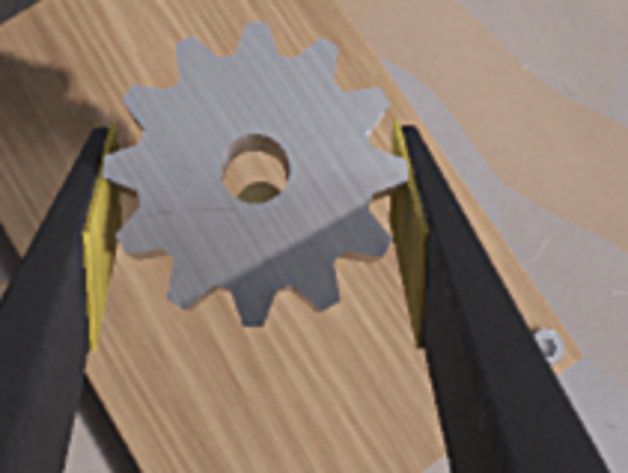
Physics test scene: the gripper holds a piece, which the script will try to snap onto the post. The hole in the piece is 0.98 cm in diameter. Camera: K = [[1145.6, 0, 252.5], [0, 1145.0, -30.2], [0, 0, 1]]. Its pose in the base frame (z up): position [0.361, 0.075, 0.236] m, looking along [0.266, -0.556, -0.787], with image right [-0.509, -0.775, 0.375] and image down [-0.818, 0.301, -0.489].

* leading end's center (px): (255, 183)
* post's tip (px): (260, 207)
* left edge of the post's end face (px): (234, 207)
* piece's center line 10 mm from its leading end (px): (255, 175)
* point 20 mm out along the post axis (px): (261, 195)
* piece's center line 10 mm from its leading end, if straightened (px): (255, 175)
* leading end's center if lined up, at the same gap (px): (261, 206)
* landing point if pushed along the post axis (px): (255, 184)

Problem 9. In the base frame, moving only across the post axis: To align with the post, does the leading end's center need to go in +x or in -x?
-x

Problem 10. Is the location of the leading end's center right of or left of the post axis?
left

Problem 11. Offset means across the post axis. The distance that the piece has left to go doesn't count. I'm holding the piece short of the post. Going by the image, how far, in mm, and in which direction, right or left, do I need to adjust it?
0.9 mm, right

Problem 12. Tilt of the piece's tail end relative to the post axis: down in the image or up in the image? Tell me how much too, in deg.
up, 1°

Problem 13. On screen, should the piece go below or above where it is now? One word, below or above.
below

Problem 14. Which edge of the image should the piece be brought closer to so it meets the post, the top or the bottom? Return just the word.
bottom

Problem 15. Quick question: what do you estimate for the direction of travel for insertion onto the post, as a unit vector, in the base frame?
[0.02, -0.45, -0.89]

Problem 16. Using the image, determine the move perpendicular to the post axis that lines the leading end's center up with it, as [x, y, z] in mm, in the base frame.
[-3.5, 0.9, -0.5]

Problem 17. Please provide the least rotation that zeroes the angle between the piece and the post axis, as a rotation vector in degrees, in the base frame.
[0, -1, 0]

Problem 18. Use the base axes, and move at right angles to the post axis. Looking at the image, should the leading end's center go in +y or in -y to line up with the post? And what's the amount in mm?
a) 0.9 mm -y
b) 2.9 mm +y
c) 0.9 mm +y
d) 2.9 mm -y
c

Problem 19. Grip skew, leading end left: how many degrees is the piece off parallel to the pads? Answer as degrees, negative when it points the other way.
0
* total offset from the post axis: 3.7 mm
